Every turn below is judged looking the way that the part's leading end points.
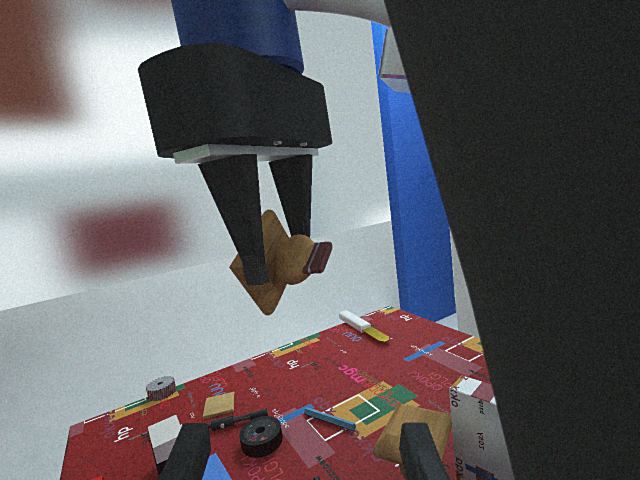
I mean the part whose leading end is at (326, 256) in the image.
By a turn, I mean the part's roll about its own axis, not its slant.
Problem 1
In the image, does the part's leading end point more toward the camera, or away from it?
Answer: Toward
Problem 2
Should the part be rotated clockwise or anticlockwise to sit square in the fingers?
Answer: Anticlockwise
